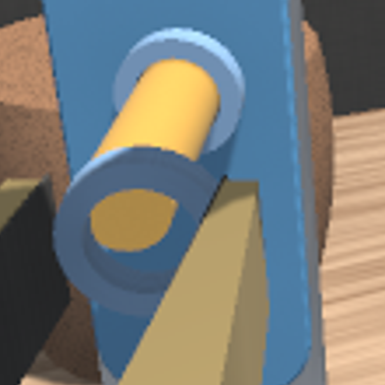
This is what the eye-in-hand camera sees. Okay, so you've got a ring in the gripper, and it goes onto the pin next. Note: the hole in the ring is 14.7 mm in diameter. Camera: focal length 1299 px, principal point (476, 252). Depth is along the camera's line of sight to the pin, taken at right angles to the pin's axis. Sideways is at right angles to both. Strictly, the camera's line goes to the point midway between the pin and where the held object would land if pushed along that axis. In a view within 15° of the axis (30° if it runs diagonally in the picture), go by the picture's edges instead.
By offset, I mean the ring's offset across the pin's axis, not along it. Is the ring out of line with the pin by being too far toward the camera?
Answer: Yes

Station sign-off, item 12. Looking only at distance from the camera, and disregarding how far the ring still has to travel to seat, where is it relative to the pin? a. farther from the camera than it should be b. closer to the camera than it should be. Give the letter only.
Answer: b

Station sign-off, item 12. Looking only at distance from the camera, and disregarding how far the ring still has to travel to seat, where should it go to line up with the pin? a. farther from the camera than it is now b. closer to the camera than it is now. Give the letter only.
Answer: a

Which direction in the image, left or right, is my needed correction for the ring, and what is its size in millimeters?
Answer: Left, 4 mm

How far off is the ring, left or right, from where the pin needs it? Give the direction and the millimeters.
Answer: 4 mm right

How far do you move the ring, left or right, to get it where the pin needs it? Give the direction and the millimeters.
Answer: 4 mm left
